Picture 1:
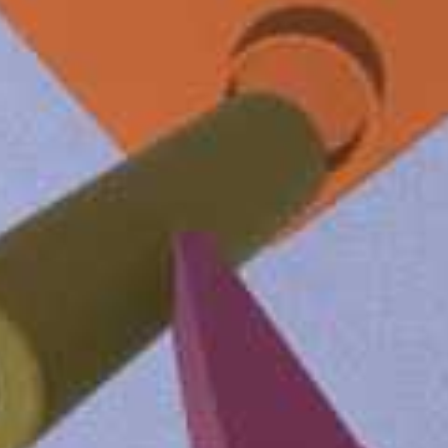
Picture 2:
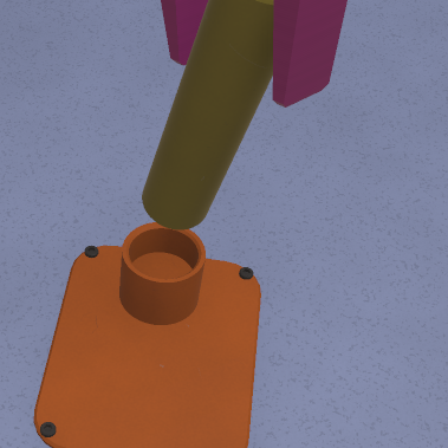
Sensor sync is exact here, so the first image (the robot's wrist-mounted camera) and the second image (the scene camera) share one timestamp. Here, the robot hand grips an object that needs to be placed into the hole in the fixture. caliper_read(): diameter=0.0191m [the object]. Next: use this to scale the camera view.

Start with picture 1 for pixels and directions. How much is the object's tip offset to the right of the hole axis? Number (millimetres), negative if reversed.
-2.5

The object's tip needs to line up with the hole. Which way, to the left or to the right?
Right

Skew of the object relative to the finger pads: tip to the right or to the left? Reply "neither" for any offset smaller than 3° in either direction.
Right

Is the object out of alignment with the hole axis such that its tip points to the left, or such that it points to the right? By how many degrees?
Right, 15°

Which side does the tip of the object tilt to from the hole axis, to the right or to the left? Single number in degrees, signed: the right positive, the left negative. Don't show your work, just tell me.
+15
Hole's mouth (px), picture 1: (294, 115)
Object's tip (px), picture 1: (261, 158)
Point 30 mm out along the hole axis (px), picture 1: (274, 179)
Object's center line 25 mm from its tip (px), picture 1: (189, 210)
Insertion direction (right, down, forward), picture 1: [0.24, -0.28, 0.93]
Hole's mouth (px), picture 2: (163, 251)
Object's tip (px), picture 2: (175, 200)
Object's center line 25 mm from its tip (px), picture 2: (198, 144)
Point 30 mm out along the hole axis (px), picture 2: (172, 174)
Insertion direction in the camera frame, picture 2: [-0.01, 0.60, 0.80]
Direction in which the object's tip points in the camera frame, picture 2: [-0.14, 0.41, 0.90]
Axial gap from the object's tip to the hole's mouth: 22.5 mm
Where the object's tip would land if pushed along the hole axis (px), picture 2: (168, 256)
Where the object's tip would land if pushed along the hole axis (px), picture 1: (277, 112)

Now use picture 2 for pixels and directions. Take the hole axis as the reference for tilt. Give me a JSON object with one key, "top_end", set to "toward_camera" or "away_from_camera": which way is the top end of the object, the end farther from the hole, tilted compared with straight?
{"top_end": "toward_camera"}

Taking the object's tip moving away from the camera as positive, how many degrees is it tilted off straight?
12°
